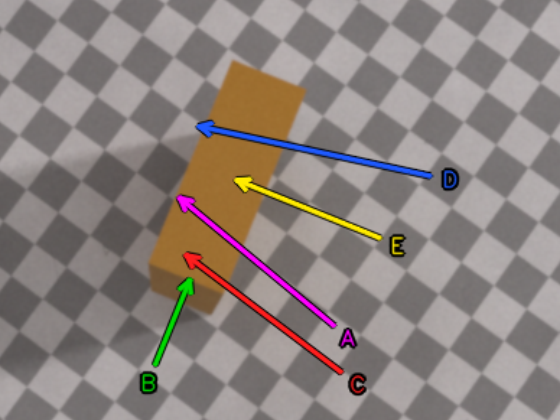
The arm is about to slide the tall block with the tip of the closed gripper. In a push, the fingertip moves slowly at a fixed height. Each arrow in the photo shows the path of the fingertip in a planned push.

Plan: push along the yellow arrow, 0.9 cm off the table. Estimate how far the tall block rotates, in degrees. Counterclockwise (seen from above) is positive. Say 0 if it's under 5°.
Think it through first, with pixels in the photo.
The push goes from (379, 237) to (237, 180).
In the photo, it goes mostly left.
The center of mass is at (220, 201). Projected to the push's height, it's at (215, 217).
The push's line passes above the center of mass.
Pushing left, above the center of mass, turns it counterclockwise.
Answer: 15
